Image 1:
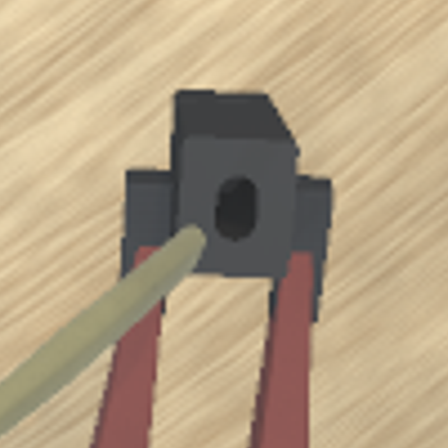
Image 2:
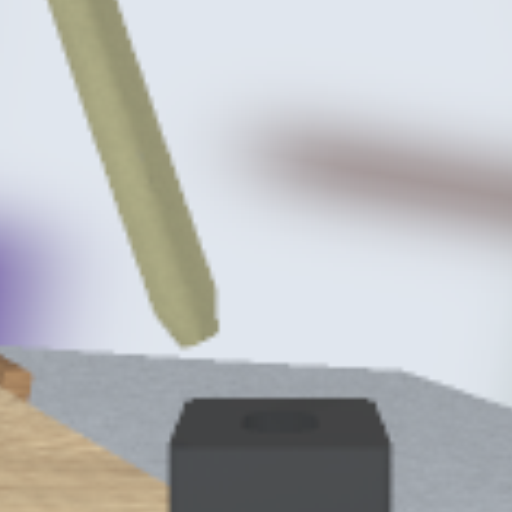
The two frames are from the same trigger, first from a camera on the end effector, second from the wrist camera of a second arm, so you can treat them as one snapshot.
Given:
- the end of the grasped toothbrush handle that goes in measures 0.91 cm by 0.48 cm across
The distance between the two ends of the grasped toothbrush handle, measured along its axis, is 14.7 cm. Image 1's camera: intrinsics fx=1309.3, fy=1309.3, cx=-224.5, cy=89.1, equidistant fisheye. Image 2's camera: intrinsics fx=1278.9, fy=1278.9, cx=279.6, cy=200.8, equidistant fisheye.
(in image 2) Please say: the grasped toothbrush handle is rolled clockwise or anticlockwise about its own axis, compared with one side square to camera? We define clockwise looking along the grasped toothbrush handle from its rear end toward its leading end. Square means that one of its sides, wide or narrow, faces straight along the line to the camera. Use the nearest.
clockwise
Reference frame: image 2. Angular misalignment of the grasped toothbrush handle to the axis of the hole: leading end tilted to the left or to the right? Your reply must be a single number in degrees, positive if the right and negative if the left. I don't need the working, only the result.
19
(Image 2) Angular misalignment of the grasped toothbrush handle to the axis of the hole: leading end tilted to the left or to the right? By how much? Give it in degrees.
19° right
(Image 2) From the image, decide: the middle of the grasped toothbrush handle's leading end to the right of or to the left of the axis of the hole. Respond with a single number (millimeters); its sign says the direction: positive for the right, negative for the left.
-8.2
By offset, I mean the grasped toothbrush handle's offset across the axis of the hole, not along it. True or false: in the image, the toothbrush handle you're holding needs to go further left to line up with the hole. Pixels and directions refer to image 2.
False
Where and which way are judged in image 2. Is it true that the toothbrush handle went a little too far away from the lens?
No
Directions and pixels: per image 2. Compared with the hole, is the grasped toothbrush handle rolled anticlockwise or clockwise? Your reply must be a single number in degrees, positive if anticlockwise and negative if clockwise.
-20
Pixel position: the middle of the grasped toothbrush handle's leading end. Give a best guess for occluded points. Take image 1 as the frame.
(193,244)
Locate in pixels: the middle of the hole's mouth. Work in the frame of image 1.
(236,208)
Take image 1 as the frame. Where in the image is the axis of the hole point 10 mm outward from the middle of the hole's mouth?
(241,223)
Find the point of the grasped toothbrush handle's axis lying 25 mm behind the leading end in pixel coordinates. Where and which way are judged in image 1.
(149,283)
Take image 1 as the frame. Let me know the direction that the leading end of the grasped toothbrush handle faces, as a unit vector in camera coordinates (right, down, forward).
[0.56, -0.14, 0.81]
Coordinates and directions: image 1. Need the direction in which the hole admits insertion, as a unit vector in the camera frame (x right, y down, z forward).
[0.26, -0.17, 0.95]
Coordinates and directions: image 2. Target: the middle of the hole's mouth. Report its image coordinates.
(280,421)
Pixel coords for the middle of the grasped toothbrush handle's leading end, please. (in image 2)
(199,340)
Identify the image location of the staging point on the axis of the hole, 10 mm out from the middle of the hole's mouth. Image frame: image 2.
(280,326)
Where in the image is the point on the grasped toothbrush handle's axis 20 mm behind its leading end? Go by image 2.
(133,150)
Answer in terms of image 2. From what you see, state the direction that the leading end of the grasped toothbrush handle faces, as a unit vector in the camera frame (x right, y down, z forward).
[0.33, 0.94, 0.02]
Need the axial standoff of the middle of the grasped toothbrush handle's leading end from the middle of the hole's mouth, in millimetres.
9.1
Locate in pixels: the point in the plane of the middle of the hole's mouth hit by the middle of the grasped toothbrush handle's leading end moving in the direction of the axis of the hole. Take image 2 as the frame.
(200,429)
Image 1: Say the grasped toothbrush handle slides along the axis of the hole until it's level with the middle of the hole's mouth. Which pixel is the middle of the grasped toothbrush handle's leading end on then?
(191,230)
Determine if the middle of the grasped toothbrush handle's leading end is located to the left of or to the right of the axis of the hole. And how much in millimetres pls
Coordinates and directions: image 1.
8.9 mm left
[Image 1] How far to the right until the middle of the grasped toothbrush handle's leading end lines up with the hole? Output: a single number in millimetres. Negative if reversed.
8.9
